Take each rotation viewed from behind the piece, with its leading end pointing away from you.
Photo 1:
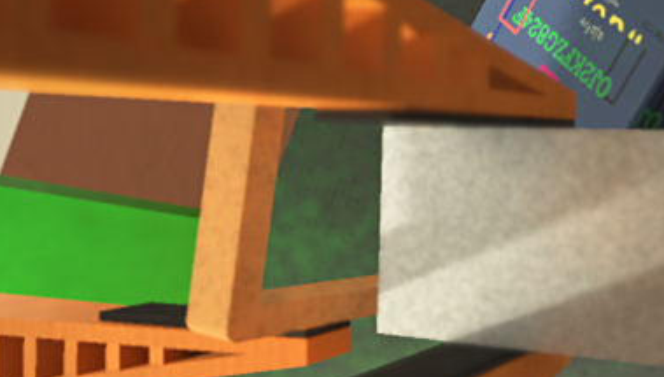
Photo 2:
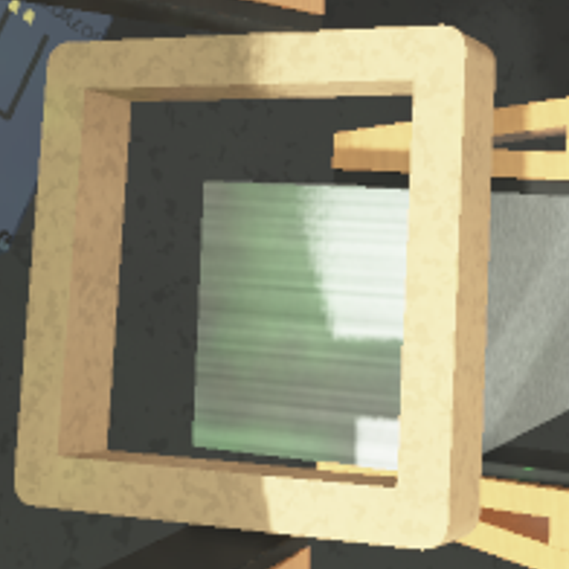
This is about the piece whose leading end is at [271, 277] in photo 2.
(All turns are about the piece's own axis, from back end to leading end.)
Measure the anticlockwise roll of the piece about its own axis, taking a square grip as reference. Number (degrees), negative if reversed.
2.0
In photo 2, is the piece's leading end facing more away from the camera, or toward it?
Away
